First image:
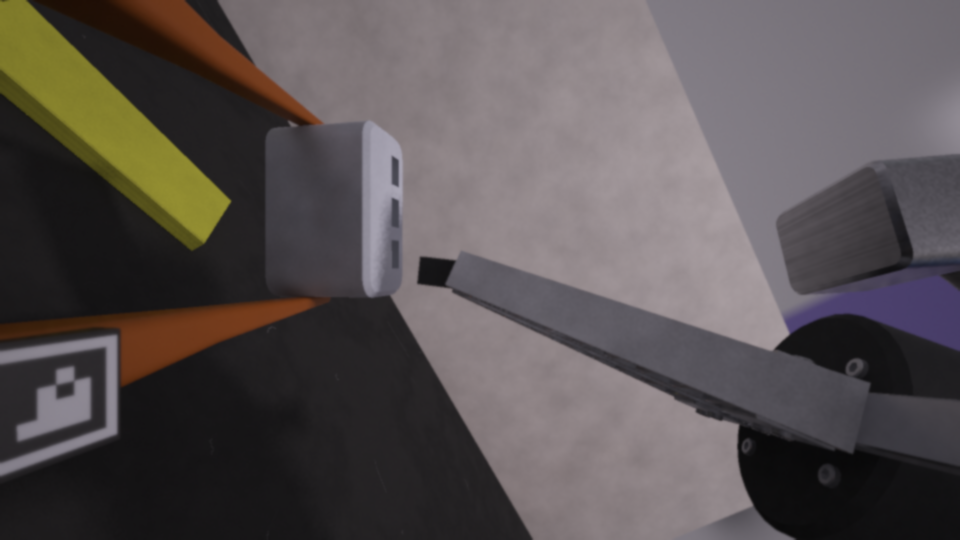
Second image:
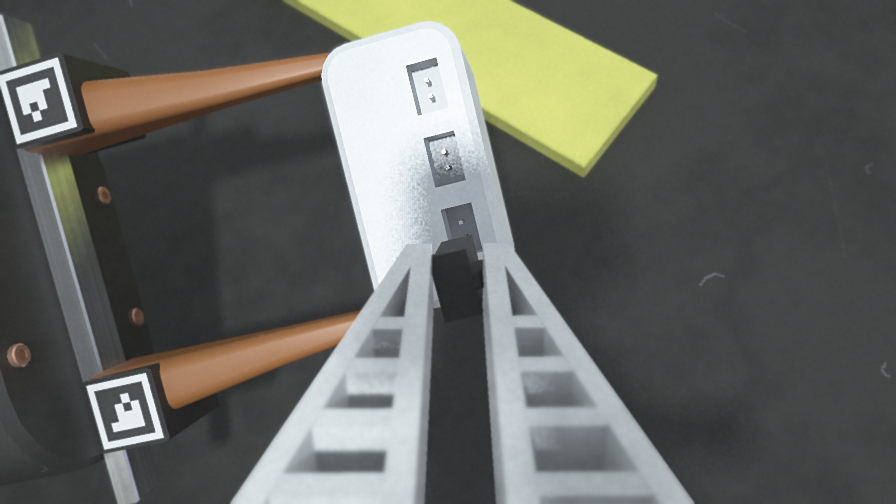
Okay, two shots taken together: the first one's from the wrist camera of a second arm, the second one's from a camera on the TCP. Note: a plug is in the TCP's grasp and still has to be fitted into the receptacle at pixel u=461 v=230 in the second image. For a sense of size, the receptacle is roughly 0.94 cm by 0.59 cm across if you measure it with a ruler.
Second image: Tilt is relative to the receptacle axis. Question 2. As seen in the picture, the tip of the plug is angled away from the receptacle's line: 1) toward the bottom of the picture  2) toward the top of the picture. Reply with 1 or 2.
2

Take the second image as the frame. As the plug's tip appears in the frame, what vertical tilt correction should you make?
Tip tilted down

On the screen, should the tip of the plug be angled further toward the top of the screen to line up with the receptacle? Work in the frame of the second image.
No

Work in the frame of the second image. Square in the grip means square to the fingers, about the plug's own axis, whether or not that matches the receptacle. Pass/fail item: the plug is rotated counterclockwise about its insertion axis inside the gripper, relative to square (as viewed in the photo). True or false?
True

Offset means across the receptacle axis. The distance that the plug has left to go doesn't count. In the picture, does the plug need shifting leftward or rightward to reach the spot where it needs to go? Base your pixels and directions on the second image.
It needs shifting leftward.

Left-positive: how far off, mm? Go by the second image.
-1.2 mm

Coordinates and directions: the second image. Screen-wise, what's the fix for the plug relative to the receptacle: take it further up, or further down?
Take it further up on the screen.

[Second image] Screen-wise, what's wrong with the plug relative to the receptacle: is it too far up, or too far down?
It's too far down on the screen.

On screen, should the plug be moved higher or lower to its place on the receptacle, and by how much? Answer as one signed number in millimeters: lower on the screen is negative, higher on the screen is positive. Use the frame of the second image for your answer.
+5.0 mm
